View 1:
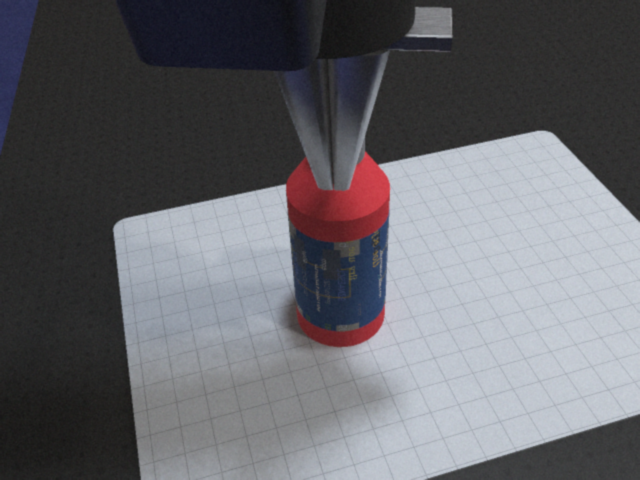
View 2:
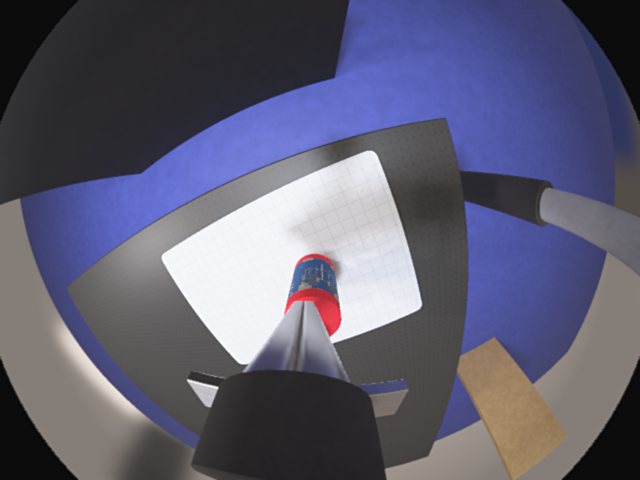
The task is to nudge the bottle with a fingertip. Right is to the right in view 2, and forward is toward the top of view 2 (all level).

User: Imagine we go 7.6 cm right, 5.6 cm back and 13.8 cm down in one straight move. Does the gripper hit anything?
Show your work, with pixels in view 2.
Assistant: Path of the gripper's tip: (304, 303) to (366, 277)
Height above the table: 13.7 cm to -0.1 cm
After 5.5 cm, a finger hits the bottle at (327, 299).
Answer: Yes.
